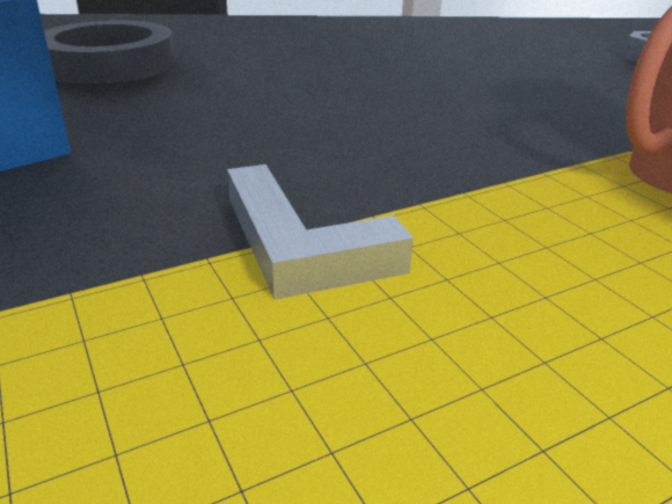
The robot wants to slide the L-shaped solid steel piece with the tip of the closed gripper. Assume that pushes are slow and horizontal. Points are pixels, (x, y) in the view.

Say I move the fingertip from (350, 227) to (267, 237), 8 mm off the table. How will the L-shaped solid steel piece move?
It slides along with almost no turn.
